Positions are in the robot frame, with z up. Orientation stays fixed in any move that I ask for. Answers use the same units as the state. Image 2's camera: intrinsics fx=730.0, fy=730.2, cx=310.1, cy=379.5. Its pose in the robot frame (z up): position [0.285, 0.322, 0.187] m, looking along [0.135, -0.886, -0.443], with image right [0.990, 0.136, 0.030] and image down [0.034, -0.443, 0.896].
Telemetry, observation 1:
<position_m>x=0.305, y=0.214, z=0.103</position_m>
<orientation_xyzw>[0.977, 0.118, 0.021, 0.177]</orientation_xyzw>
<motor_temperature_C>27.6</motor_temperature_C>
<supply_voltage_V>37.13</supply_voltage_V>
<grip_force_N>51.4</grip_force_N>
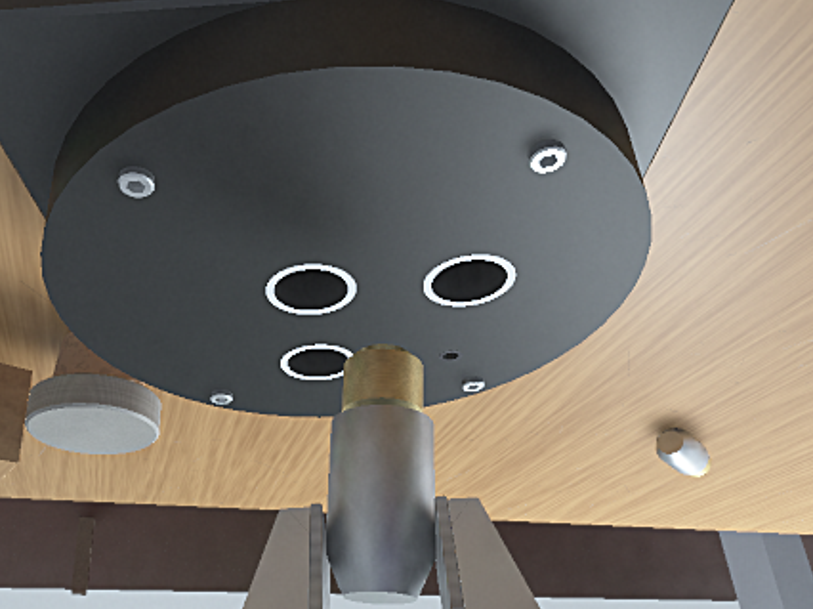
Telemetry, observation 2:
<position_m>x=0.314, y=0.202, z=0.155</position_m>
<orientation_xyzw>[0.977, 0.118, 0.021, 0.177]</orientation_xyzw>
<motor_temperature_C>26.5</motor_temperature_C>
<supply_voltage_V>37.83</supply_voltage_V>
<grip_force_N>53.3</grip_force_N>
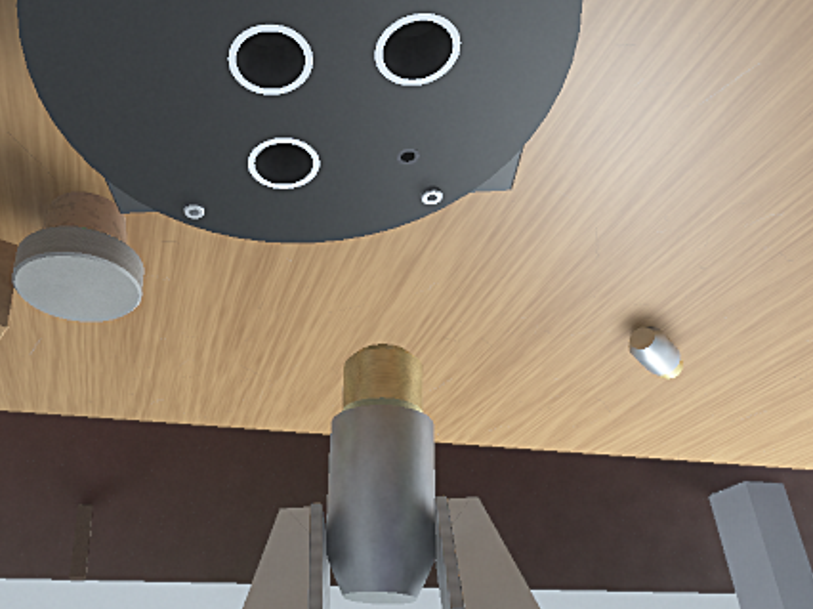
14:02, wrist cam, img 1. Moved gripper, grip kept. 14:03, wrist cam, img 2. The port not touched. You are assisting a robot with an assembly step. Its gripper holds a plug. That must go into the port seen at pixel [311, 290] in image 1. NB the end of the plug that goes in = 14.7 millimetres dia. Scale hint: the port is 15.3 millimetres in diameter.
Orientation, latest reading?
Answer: [0.977, 0.118, 0.021, 0.177]
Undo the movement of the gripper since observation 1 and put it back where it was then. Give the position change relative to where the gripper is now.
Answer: x=-0.009, y=0.012, z=-0.052
